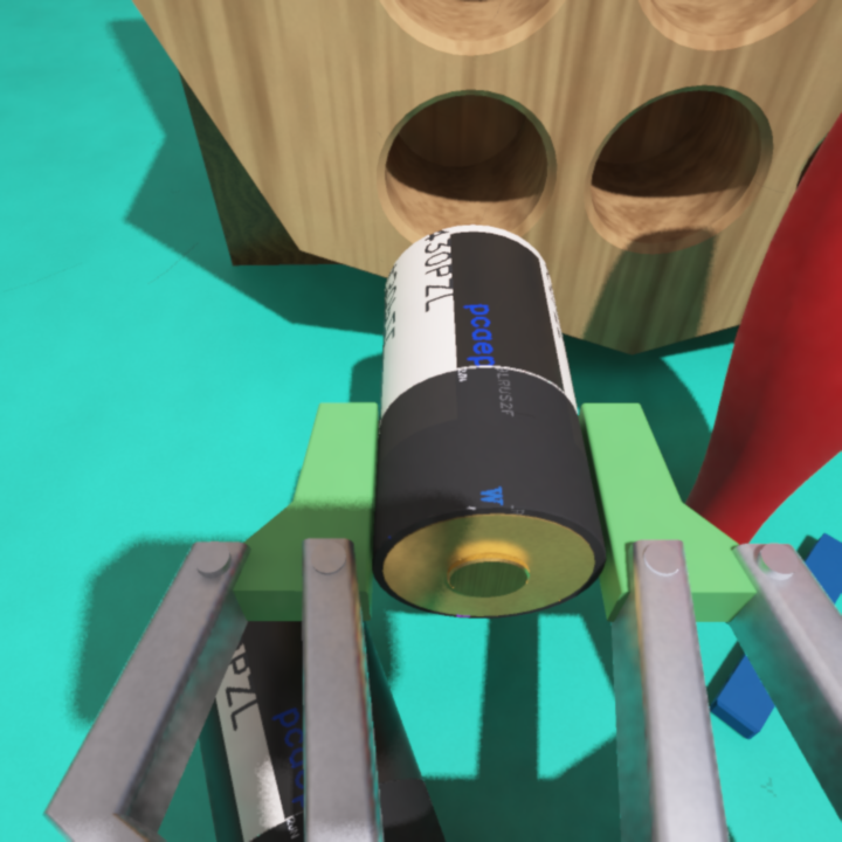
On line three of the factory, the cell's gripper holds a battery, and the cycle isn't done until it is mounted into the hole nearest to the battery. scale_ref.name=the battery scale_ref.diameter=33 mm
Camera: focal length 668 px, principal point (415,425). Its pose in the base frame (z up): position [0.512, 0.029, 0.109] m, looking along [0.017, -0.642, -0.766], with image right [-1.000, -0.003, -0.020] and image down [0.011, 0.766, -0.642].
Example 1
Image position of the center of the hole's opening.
(466,181)
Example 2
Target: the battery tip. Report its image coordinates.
(467,295)
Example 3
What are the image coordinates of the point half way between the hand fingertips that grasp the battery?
(477,421)
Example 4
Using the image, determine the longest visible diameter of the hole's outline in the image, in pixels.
165 px
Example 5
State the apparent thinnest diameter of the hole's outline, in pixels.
149 px
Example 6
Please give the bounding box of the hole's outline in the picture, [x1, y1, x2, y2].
[384, 99, 548, 250]
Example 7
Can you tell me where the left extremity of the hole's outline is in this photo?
(385,191)
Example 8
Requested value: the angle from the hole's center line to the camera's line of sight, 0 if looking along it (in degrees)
30 deg
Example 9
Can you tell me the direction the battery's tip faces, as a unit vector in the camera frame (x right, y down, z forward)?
[0.00, -0.77, 0.64]
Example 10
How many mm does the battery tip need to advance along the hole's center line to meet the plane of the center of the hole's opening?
24.8 mm
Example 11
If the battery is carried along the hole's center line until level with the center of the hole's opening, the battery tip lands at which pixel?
(462,225)
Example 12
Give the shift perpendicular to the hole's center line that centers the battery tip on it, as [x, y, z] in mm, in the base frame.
[-0.5, 0.0, 10.5]
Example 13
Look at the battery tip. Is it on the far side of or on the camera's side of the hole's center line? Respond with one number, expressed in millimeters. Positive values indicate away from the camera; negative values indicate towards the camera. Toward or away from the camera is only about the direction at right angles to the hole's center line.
+10.4
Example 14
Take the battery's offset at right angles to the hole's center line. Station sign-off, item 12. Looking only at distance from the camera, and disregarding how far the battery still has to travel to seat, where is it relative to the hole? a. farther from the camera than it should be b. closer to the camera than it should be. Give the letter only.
a
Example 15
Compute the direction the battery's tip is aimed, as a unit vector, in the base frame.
[0.00, -1.00, 0.00]
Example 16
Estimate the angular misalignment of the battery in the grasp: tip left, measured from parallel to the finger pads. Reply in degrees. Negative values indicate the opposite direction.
0
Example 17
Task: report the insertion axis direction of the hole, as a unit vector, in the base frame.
[0.00, -1.00, 0.00]
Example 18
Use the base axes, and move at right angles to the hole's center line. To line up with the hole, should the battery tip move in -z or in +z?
+z
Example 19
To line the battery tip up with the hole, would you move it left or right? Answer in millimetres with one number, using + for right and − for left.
+1.6
